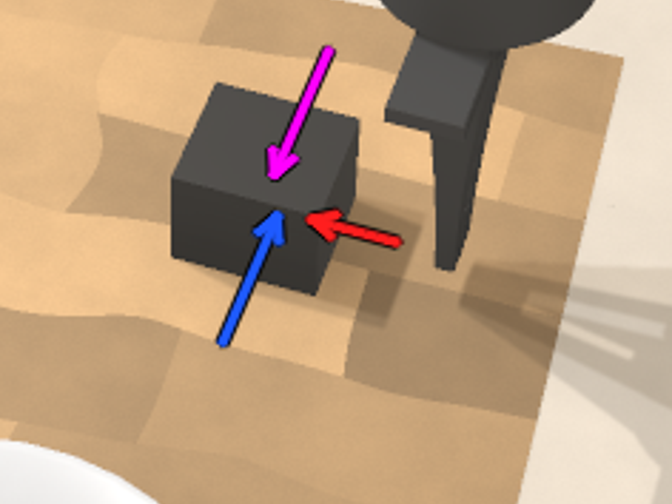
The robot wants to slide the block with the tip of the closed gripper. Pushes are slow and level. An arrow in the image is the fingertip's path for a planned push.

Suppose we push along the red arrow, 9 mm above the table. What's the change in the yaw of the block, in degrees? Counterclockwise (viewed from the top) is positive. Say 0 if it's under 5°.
0
